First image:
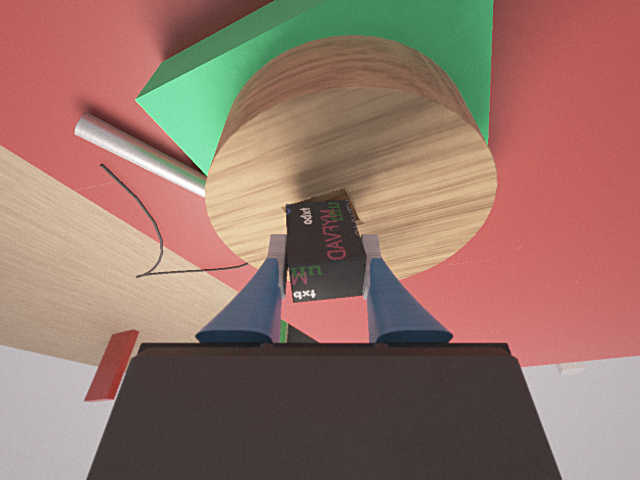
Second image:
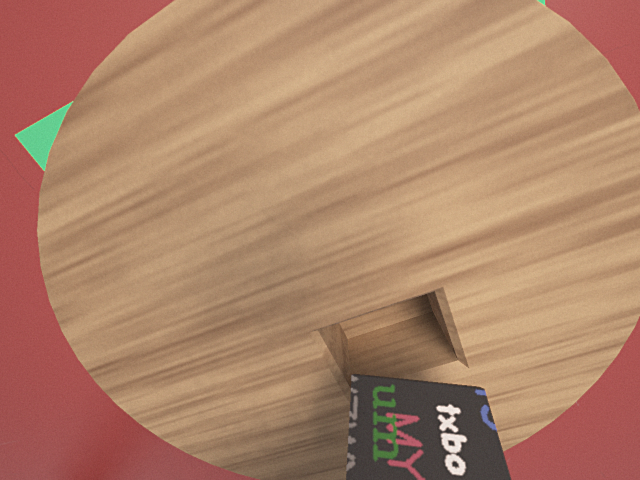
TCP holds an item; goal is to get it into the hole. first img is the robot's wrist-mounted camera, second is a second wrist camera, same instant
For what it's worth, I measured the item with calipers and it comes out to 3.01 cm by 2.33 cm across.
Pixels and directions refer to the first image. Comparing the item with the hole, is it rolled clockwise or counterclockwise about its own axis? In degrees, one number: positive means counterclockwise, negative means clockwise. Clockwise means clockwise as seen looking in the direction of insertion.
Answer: -23
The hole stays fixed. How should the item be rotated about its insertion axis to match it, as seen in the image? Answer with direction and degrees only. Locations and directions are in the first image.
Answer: counterclockwise 23 degrees
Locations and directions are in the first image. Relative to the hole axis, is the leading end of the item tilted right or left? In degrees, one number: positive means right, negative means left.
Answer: -7
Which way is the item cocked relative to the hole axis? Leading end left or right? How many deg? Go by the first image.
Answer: left, 7°
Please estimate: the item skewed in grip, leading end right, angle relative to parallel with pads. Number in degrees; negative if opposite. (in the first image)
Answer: -7
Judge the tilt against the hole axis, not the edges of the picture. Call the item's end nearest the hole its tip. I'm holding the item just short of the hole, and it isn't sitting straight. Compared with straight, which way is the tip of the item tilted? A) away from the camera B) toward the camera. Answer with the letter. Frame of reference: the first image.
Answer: A
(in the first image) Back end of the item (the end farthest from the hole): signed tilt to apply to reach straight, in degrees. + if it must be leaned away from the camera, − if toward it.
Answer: 13°
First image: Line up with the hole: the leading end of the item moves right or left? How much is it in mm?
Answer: right, 3.5 mm
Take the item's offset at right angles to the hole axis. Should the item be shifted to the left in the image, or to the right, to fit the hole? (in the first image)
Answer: It should be shifted to the right.
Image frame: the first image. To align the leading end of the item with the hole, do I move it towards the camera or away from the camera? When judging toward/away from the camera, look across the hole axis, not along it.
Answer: away
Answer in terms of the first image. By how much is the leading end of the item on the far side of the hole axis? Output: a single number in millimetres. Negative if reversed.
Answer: -7.5
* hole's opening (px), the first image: (324, 215)
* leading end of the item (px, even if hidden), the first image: (317, 220)
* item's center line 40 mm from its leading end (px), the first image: (327, 278)
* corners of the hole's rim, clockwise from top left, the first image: (285, 208), (344, 190), (360, 222), (306, 236)
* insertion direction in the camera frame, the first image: [0.00, -0.81, 0.59]
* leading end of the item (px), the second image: (409, 400)
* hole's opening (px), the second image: (391, 351)
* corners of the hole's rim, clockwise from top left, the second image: (317, 335), (437, 295), (460, 365), (352, 396)
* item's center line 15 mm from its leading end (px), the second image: (415, 471)
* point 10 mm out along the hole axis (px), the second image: (398, 381)
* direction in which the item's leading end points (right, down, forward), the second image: [0.13, -0.61, 0.78]
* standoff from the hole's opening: 9.7 mm
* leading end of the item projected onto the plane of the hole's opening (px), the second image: (400, 370)
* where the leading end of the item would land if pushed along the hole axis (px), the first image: (317, 206)
